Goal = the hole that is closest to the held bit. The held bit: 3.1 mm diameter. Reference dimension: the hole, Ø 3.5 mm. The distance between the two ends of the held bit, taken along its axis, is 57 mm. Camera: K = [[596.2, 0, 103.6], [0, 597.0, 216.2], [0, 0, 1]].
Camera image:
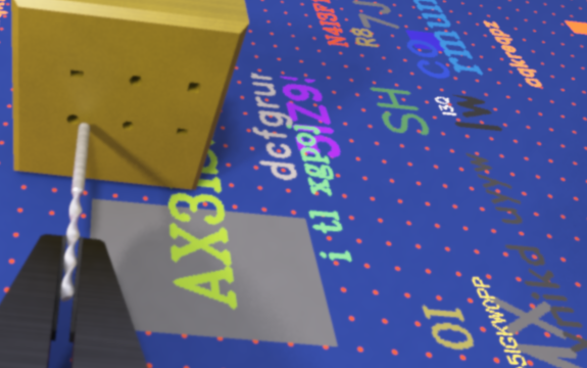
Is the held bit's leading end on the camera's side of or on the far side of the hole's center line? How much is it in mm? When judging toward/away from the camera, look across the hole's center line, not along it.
Far side, 0.2 mm
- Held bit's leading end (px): [84, 126]
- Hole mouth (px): [73, 119]
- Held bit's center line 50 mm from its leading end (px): [69, 271]
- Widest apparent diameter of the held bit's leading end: 11 px
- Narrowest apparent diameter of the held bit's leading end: 9 px
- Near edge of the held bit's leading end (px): [84, 122]
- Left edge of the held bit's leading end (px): [78, 125]
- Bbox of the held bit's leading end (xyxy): [78, 122, 89, 130]
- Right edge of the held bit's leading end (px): [89, 127]
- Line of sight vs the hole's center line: 40°
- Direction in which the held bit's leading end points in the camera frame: [0.05, -0.75, 0.66]
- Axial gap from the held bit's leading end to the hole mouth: 2.1 mm
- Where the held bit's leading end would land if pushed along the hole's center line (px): [84, 121]
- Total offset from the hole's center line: 3.4 mm
